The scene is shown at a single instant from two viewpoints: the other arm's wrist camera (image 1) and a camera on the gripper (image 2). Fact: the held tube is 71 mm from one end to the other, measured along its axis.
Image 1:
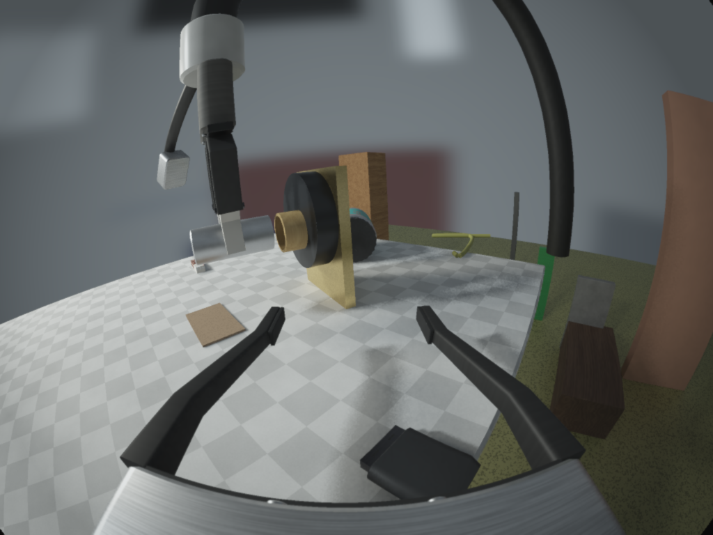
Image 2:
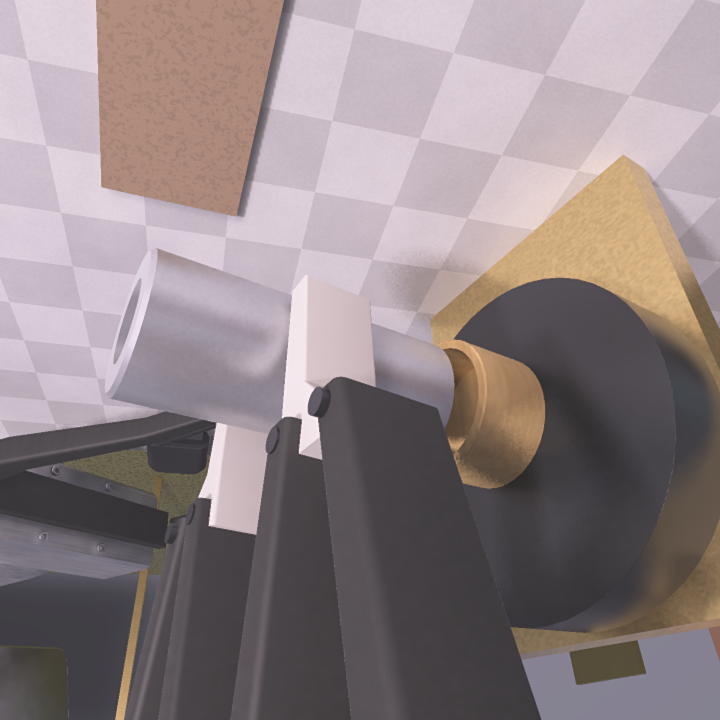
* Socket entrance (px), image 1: [279, 233]
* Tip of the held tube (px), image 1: [269, 232]
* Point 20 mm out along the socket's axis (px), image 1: [258, 237]
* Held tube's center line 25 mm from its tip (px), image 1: [243, 237]
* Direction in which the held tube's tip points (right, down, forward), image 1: [0.86, -0.21, 0.47]
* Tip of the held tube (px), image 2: [414, 402]
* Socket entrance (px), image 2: [437, 405]
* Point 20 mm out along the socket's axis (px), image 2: [374, 387]
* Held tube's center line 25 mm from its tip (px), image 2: [328, 378]
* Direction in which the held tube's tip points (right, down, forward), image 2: [0.85, 0.27, 0.45]
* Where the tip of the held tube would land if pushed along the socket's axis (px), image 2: [441, 410]
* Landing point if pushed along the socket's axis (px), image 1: [279, 230]
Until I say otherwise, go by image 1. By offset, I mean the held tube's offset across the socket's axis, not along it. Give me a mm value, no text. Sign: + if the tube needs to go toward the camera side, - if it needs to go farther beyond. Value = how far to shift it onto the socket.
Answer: 1
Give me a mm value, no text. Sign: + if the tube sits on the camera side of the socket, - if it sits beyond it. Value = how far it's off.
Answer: -1
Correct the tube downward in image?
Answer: Yes
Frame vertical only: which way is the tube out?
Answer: Toward the top
